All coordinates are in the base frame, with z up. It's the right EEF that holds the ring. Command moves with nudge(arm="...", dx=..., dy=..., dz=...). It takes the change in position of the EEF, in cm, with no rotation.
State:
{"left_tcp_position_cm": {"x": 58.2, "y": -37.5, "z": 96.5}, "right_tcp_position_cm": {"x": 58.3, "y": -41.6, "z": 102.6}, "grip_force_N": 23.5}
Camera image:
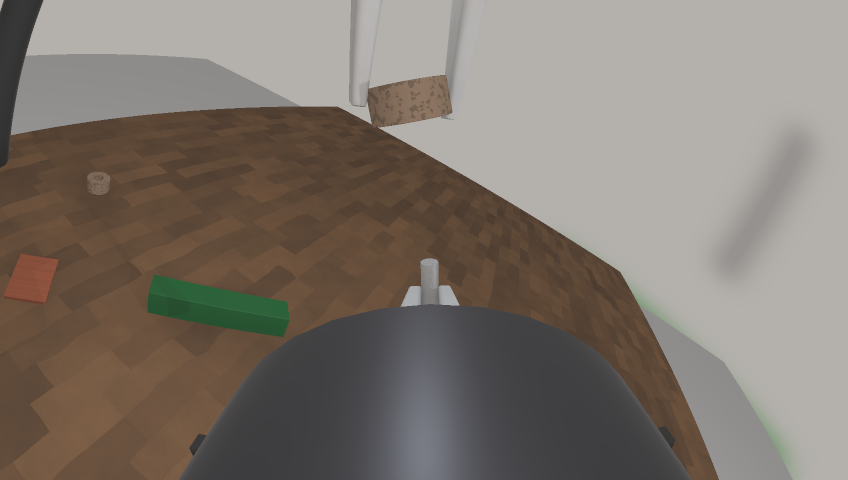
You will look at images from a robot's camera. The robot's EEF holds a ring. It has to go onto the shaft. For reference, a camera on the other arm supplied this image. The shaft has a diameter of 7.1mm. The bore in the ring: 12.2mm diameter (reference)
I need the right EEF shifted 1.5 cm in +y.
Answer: nudge(arm="right", dx=0.0, dy=1.5, dz=0.0)
